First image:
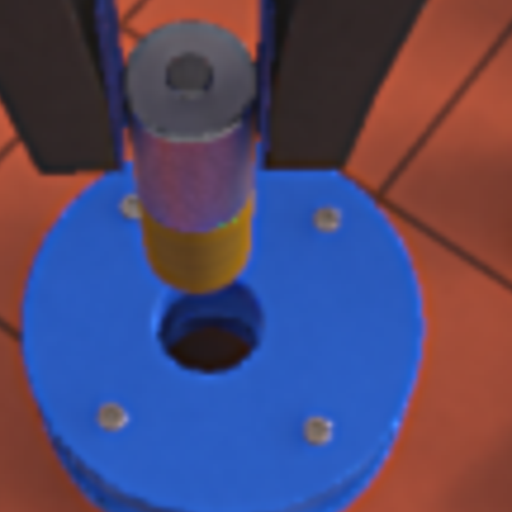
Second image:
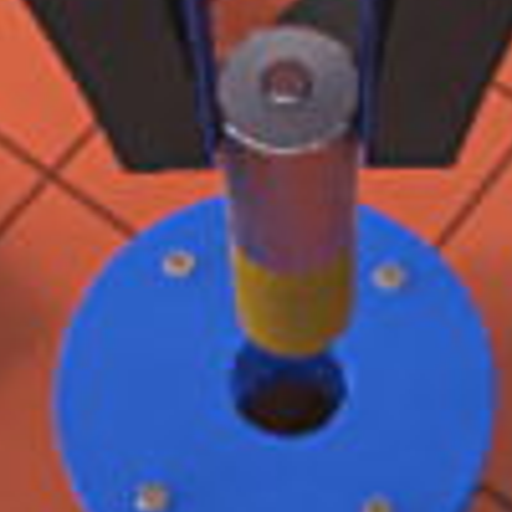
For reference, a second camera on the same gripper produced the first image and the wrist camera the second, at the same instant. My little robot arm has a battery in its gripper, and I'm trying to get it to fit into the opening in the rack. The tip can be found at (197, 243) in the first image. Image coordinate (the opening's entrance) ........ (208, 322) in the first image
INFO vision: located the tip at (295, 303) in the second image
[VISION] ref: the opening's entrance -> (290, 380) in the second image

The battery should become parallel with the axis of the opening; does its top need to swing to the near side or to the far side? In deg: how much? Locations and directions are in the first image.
3 degrees to the far side

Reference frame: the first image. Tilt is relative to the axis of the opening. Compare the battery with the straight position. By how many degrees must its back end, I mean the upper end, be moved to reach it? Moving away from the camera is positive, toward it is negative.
+3°

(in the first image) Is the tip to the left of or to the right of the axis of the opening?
left
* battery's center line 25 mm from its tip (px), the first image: (194, 171)
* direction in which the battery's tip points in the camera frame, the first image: [-0.01, 0.37, 0.93]
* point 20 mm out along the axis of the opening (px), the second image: (287, 329)
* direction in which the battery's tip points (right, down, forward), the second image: [0.00, 0.47, 0.88]
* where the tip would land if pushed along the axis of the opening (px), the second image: (299, 382)
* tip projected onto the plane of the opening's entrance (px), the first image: (200, 320)

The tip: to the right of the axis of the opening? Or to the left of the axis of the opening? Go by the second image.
right

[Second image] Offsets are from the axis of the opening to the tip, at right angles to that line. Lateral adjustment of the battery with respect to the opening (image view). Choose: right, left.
Left
